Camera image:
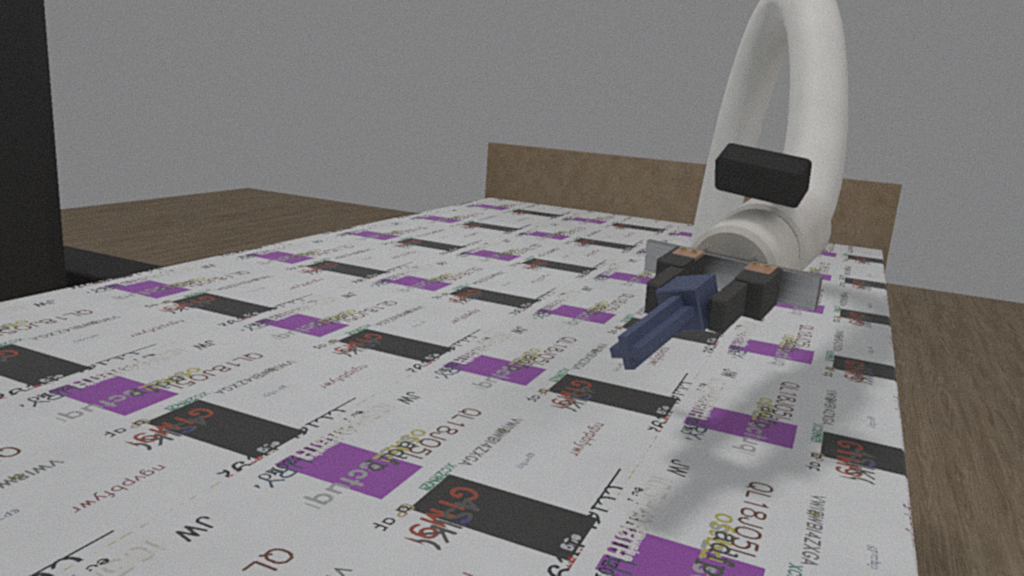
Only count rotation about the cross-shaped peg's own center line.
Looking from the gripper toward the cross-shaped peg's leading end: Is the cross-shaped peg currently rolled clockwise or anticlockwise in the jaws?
Clockwise
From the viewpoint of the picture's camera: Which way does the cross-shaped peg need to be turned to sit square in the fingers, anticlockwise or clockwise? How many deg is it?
Clockwise, 17°
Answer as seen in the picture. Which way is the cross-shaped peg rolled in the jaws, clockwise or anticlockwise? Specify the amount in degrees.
Anticlockwise, 17°
